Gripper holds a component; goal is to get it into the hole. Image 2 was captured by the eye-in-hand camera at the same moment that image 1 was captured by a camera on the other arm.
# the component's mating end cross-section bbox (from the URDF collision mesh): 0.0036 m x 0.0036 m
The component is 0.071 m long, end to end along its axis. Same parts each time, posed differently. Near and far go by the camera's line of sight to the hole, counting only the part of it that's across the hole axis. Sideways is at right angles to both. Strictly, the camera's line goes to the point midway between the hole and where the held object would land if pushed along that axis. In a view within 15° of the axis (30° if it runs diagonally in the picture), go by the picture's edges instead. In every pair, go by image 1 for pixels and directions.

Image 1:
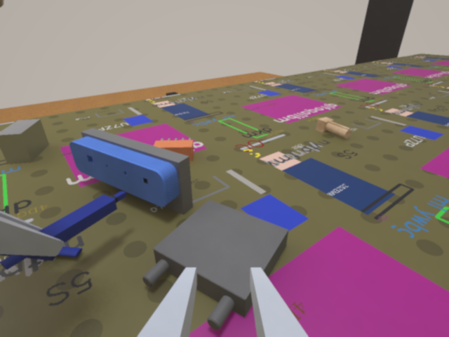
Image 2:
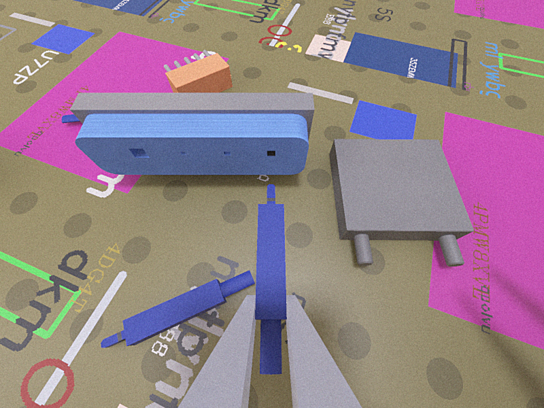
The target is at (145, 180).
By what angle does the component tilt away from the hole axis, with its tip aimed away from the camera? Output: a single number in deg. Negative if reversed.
0
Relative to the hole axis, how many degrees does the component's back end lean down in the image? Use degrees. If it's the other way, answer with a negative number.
0
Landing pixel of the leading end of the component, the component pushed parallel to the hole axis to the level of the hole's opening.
(145, 180)
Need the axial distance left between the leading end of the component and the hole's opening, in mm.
18.2 mm

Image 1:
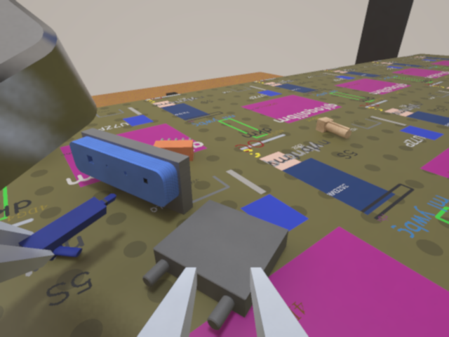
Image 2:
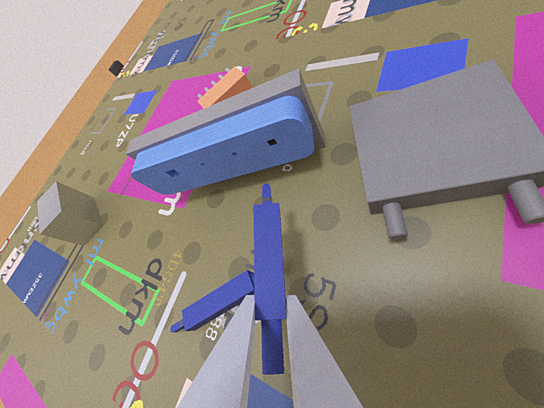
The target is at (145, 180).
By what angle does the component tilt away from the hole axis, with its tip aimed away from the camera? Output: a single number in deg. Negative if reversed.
0
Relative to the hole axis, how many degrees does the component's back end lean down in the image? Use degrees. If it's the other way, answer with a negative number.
2
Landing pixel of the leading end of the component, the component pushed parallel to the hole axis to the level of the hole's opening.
(142, 179)
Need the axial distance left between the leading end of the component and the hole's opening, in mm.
23.9 mm

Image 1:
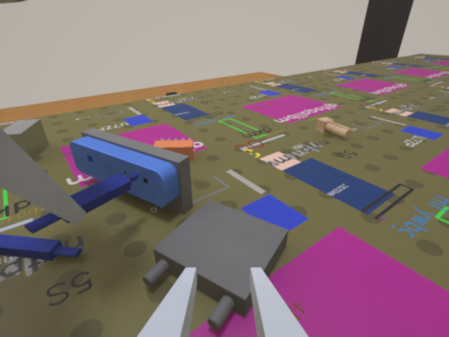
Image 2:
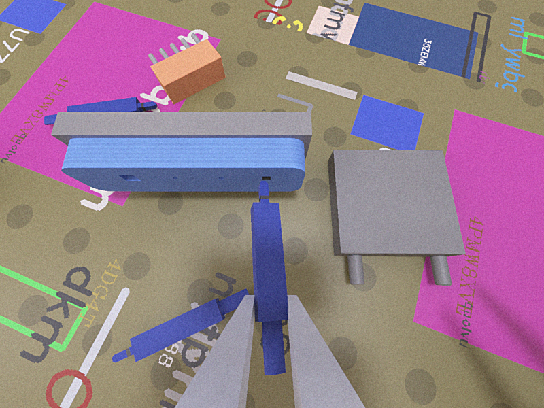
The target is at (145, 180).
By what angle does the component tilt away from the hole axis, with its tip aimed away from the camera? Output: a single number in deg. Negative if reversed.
7
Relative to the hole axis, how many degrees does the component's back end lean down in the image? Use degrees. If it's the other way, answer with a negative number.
-2
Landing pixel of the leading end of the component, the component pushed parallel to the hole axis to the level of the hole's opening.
(142, 172)
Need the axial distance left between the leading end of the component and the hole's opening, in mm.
4.7 mm

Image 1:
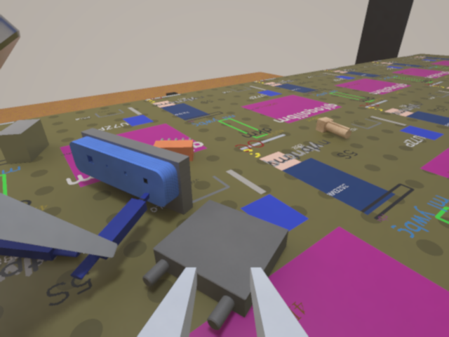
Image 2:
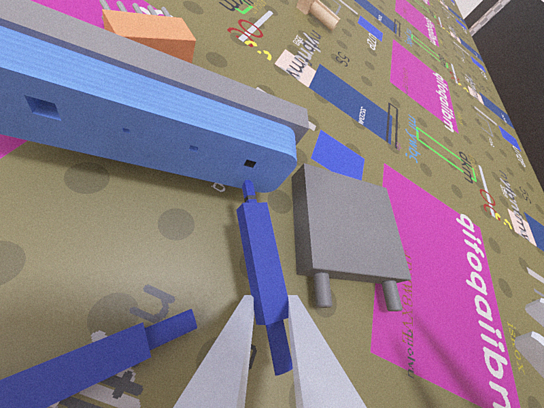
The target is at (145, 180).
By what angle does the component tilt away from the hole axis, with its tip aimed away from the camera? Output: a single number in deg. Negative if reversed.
9
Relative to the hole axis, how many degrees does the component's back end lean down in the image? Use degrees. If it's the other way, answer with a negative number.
12
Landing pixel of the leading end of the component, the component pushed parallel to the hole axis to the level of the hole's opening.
(149, 193)
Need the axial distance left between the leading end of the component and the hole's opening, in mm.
1.4 mm
